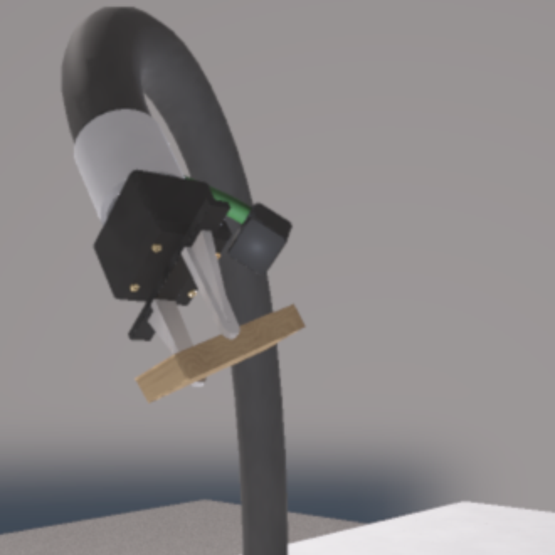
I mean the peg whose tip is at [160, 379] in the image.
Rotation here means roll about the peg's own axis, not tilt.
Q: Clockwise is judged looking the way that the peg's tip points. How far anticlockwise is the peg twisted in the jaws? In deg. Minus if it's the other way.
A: +19.2
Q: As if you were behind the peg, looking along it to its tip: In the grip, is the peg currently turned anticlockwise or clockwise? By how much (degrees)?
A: anticlockwise, 19.2 degrees
